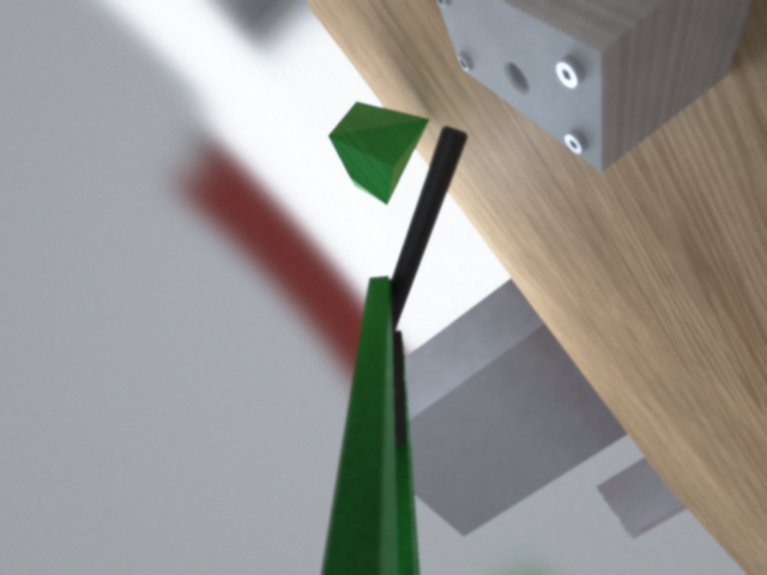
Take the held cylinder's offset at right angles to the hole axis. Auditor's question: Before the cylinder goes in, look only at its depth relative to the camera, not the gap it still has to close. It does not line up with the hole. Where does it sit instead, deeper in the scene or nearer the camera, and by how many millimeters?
Nearer the camera, 1.8 mm
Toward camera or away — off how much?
1.8 mm toward the camera.
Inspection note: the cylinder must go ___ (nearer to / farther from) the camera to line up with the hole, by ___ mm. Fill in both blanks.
Farther from, 1.8 mm
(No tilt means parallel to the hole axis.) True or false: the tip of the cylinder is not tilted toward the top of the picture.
False
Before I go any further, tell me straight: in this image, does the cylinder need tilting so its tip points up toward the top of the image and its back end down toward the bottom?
No
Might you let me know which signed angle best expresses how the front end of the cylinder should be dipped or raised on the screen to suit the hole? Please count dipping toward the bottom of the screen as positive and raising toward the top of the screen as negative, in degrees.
+32°
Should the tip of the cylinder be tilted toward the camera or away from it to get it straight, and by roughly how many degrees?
Away from the camera, 14°
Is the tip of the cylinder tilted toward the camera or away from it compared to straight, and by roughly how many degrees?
Toward the camera, 14°
